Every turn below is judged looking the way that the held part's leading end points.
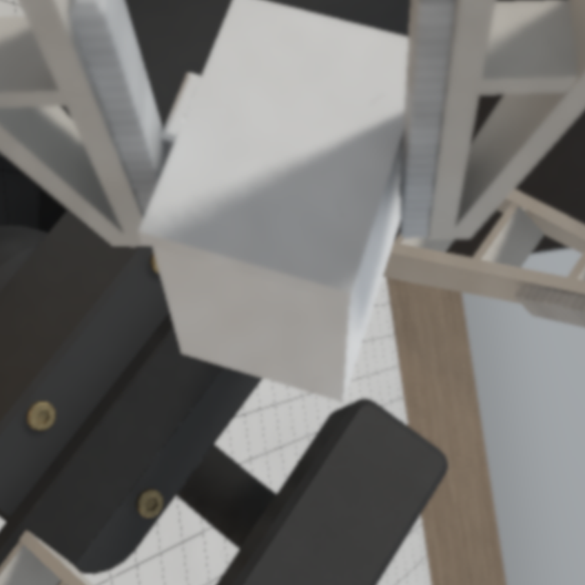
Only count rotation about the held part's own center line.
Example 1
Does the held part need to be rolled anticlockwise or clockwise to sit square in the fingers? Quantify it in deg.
18 deg anticlockwise
